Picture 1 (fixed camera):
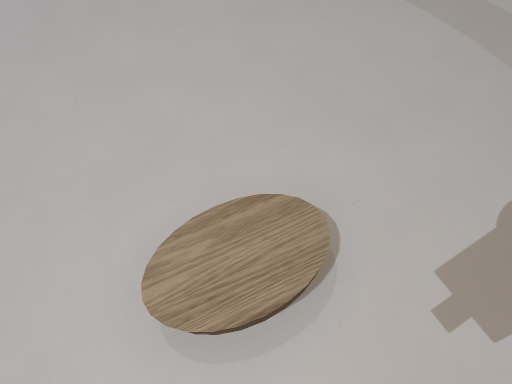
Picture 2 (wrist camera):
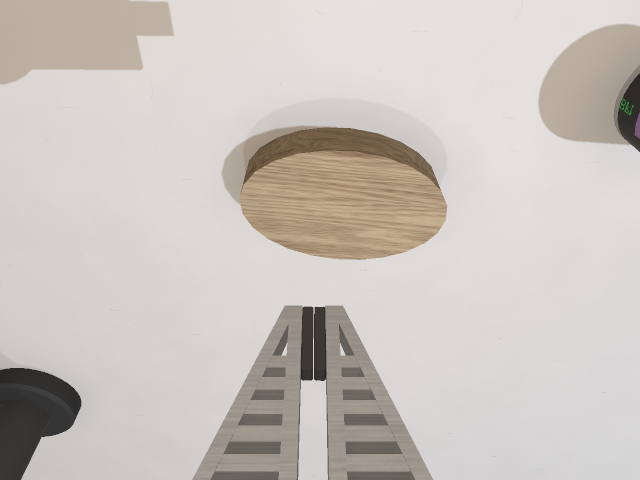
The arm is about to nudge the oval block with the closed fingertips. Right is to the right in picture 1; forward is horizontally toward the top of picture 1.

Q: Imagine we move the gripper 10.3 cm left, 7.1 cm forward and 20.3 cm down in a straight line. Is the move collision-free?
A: No
